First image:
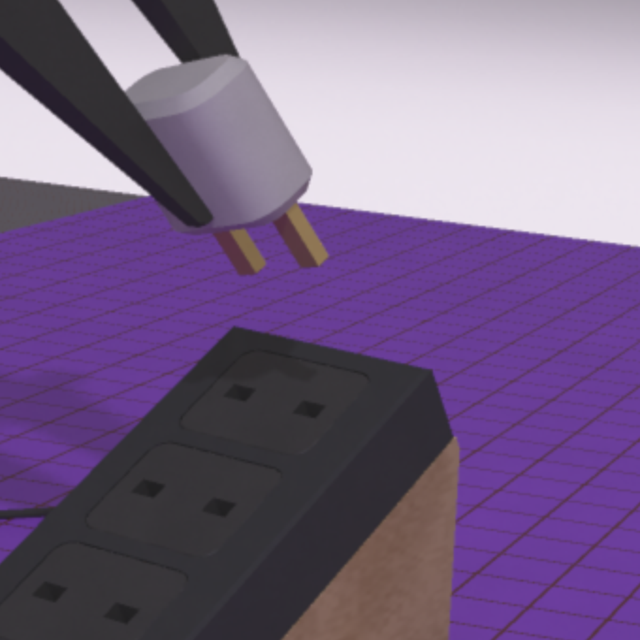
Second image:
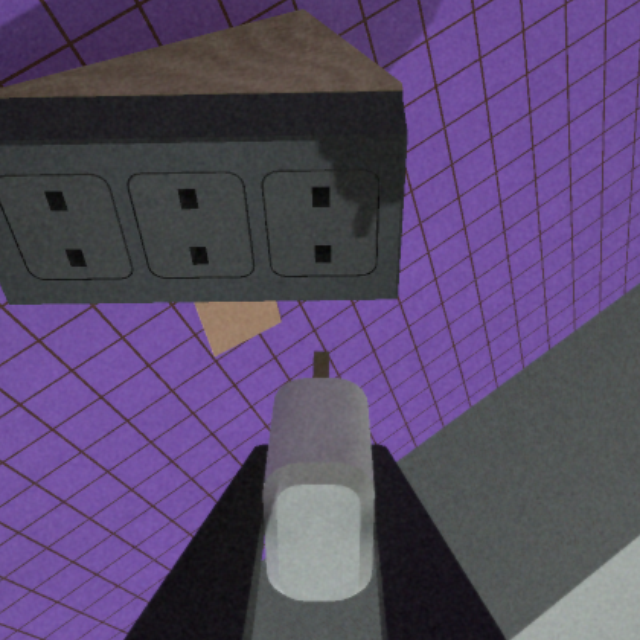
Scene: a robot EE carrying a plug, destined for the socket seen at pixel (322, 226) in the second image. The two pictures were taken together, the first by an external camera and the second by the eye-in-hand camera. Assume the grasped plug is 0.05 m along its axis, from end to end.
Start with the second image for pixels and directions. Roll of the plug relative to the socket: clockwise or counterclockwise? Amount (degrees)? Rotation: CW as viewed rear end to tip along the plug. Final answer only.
Clockwise, 1 degree
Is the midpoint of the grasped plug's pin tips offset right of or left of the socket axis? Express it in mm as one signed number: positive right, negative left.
0.6
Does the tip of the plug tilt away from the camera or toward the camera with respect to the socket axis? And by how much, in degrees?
Away, 17 degrees
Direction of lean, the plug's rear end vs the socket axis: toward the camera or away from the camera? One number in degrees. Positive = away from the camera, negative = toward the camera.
-17
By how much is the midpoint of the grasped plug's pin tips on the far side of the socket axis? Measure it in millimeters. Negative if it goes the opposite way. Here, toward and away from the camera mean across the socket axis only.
20.3
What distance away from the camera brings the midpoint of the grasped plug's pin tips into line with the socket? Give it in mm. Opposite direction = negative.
-20.3
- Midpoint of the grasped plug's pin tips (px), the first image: (284, 267)
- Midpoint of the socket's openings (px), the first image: (274, 401)
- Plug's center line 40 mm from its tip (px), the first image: (192, 119)
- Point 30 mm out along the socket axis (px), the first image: (236, 304)
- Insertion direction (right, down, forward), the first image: [0.16, 0.70, 0.69]
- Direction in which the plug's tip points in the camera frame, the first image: [0.41, 0.74, 0.53]
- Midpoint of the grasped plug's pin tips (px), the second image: (321, 395)
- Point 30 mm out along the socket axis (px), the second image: (320, 301)
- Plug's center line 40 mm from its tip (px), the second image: (319, 509)
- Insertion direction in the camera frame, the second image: [0.00, -0.66, 0.75]
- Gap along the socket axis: 45.1 mm
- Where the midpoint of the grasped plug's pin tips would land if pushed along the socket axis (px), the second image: (323, 276)
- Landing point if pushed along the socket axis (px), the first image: (338, 416)
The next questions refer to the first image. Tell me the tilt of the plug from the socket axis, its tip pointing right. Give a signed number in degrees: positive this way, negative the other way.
11
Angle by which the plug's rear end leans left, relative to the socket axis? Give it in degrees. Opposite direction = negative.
11
